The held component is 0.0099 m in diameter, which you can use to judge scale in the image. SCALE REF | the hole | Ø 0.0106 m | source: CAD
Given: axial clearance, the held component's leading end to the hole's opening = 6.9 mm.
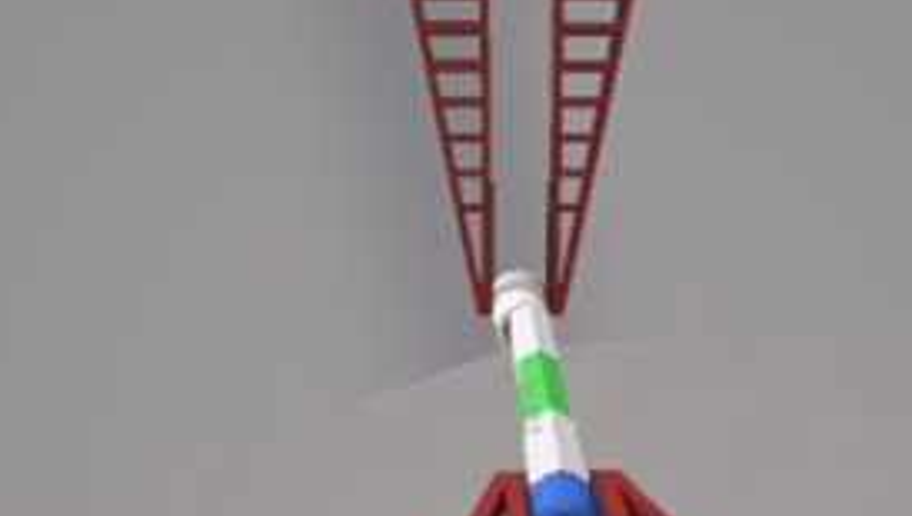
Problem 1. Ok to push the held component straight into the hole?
Not yet. Shift the held component 10 mm toward the bottom of the picture. Then push it straight in.
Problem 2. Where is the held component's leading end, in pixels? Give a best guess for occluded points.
(525, 301)
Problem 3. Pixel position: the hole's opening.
(524, 331)
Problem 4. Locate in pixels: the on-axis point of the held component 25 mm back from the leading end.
(529, 327)
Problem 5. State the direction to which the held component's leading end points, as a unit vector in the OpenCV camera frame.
[-0.04, -0.39, 0.92]
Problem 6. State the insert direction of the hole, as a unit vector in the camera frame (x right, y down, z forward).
[-0.04, -0.39, 0.92]
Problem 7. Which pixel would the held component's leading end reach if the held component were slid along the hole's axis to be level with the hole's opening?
(524, 295)
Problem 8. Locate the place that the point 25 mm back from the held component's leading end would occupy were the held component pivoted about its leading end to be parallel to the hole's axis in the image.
(529, 327)
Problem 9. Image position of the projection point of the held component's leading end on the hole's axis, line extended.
(525, 339)
